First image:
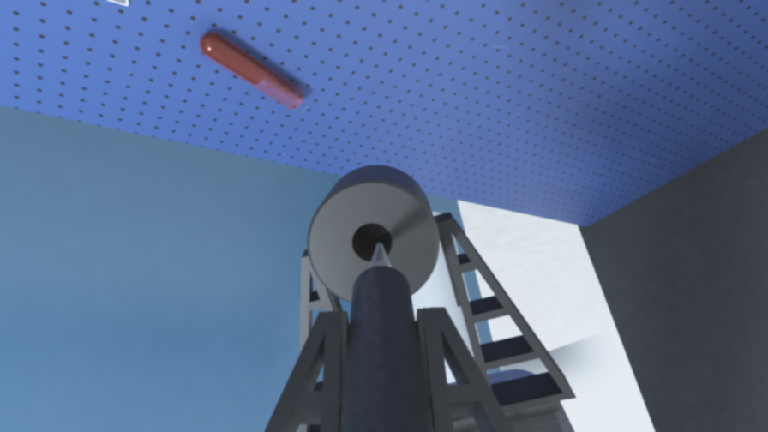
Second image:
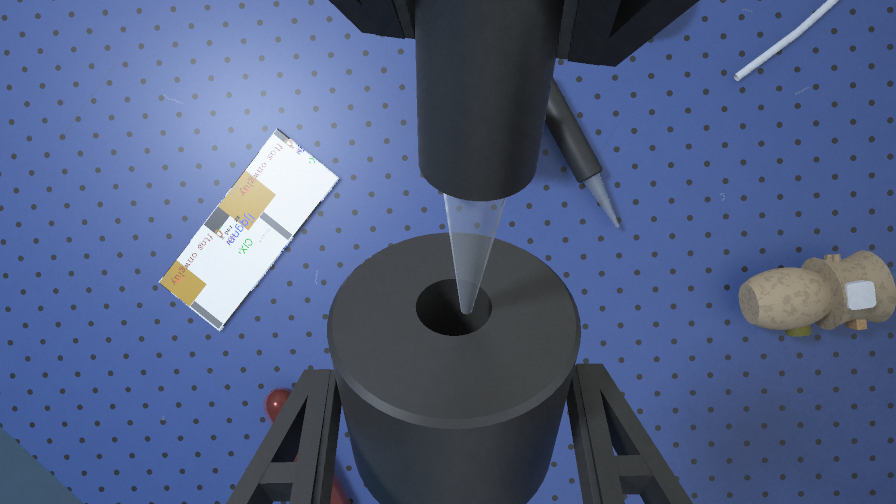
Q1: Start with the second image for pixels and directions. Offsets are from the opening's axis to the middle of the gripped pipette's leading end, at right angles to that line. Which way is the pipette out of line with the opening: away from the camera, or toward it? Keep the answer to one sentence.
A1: It is out of line toward the camera.
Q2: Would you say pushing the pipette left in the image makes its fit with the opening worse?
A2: No
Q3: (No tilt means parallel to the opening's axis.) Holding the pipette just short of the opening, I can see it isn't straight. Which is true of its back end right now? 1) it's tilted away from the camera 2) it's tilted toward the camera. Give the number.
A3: 2
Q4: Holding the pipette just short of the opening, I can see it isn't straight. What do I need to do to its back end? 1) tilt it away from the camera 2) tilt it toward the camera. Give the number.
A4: 1
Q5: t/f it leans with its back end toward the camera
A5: true
